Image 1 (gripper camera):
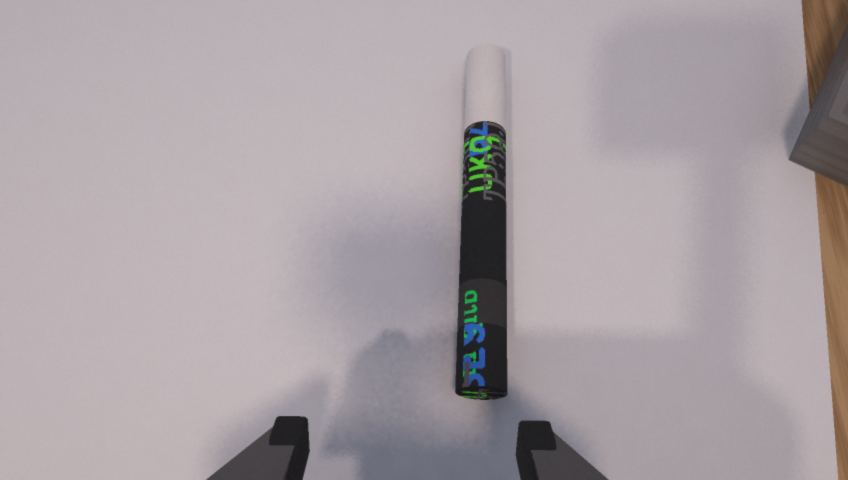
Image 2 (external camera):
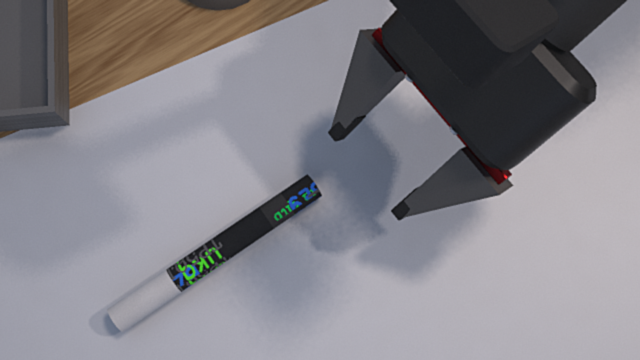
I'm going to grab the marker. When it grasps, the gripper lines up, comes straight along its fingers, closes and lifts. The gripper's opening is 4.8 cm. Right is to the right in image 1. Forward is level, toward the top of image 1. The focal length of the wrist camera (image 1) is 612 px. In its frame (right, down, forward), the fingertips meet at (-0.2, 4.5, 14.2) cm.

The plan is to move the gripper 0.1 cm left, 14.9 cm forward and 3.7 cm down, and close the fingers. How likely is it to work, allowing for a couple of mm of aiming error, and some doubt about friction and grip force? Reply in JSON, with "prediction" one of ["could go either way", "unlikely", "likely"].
{"prediction": "unlikely"}

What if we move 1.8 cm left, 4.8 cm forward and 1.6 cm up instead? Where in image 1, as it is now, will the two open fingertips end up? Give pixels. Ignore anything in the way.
(244, 219) and (440, 223)
